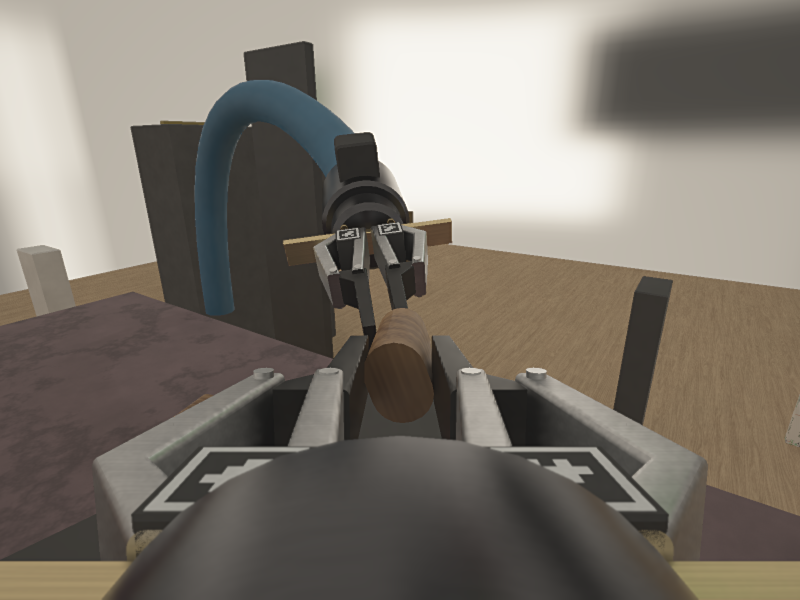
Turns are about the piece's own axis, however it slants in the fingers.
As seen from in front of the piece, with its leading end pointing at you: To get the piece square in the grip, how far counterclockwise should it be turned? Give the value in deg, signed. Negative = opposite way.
20.0
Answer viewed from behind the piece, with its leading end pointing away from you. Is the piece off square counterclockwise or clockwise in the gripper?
Counterclockwise
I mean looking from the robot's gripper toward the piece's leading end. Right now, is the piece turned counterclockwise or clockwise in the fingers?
Counterclockwise
